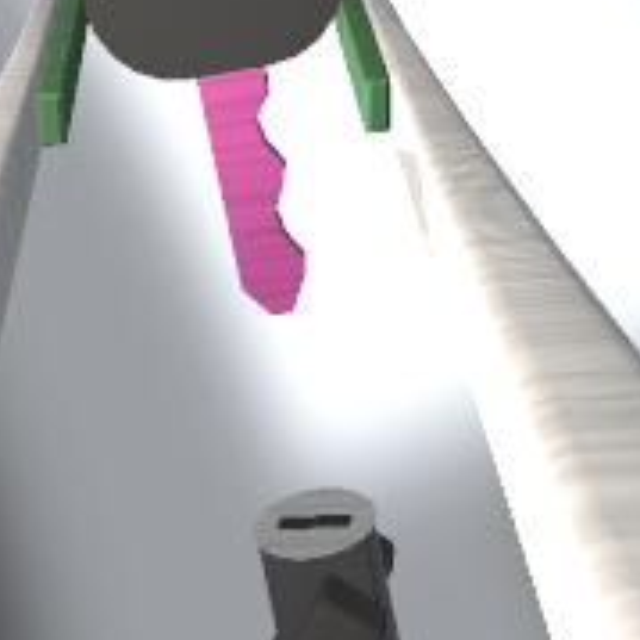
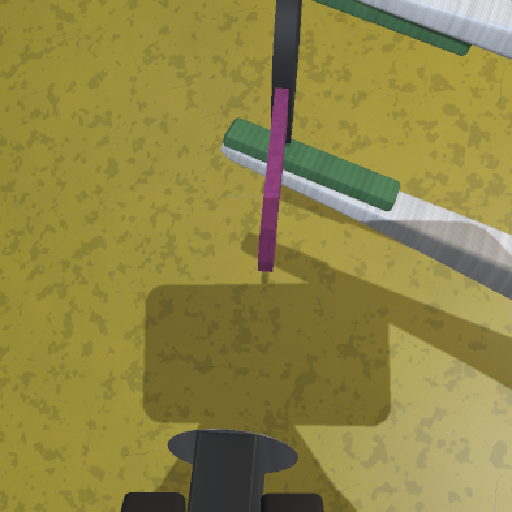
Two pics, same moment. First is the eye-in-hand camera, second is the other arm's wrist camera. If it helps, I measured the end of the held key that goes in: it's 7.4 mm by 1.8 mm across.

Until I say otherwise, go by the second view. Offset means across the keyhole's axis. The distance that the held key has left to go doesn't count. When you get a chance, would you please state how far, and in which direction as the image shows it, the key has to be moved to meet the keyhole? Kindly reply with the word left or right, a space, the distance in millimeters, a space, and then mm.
left 1.7 mm

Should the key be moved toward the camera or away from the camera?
toward the camera
